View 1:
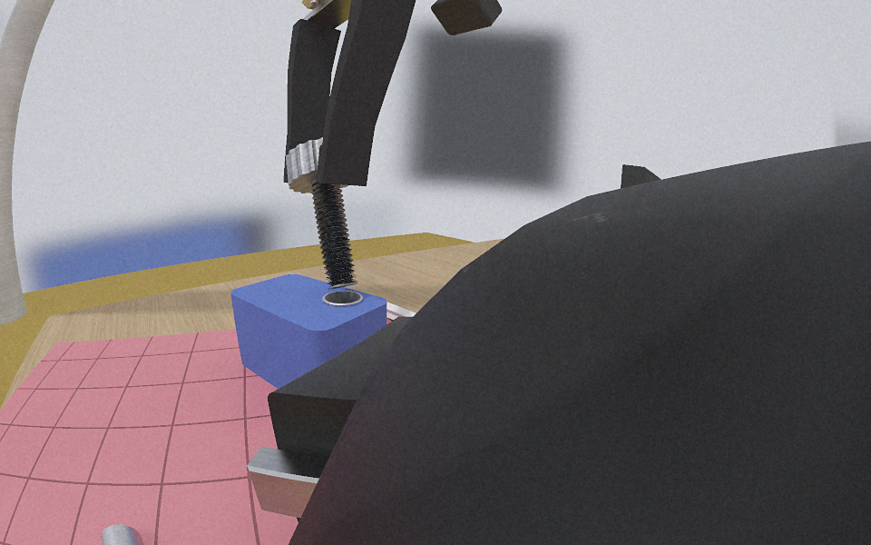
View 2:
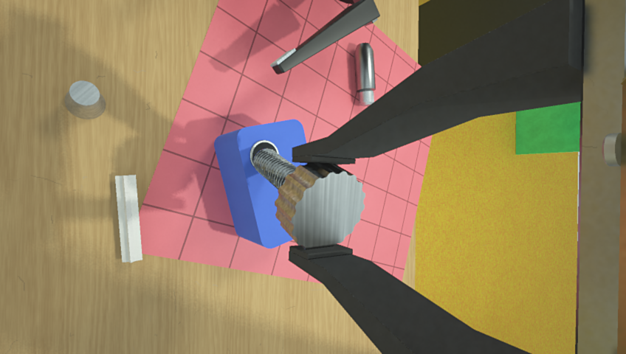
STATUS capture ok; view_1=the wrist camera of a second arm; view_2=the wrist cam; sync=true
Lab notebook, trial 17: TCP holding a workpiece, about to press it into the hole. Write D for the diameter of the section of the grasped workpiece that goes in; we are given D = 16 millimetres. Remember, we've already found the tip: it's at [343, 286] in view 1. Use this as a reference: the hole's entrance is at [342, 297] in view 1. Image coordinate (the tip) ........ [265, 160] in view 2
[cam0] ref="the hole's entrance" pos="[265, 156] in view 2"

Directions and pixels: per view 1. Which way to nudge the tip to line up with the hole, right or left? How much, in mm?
0 mm
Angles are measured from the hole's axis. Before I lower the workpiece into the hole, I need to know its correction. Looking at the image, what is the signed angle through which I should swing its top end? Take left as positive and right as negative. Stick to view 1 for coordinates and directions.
-10°
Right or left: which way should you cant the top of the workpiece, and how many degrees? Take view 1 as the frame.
Right, 10 degrees
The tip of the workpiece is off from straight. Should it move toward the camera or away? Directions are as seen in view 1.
away
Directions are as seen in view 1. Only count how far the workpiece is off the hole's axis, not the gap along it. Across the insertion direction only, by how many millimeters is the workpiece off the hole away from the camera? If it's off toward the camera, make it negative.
+4 mm
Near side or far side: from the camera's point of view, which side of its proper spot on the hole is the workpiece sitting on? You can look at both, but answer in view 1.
Far side
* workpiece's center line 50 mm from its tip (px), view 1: [326, 189]
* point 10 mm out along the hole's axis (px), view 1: [342, 277]
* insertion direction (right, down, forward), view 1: [-0.05, 0.96, 0.26]
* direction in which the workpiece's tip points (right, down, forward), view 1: [0.20, 0.98, -0.01]
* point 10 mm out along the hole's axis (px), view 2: [273, 155]
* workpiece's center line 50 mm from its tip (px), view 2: [307, 194]
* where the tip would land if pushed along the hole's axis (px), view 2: [262, 160]
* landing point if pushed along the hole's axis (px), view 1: [343, 294]
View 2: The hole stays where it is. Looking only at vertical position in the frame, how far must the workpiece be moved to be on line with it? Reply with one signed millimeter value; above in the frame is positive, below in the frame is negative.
+3 mm
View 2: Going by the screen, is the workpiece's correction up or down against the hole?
The correction is up on the screen.
